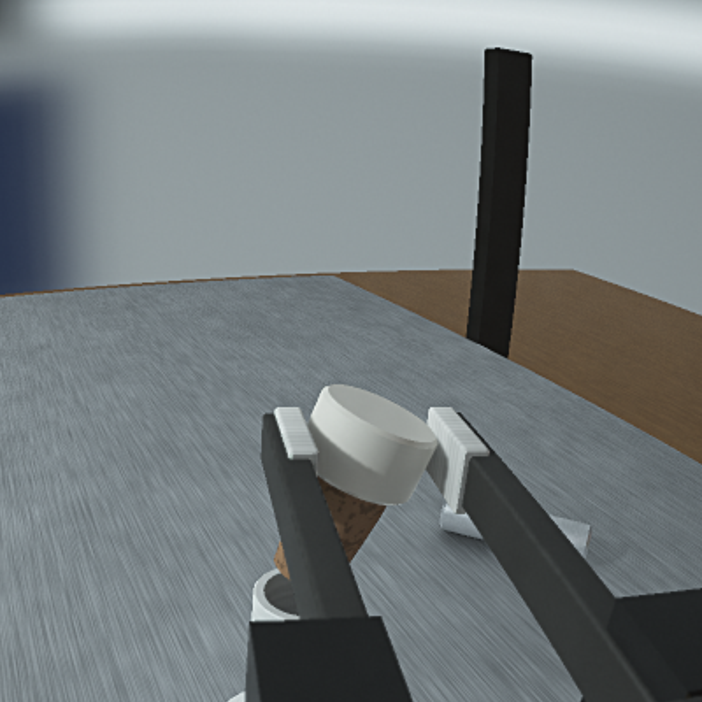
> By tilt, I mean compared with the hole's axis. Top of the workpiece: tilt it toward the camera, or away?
Toward
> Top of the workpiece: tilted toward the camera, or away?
Away
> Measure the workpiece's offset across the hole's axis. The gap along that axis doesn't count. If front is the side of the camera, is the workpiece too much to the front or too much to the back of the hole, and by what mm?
Too much to the front, 1.4 mm.
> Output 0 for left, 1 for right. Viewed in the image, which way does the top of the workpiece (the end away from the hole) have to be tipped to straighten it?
0
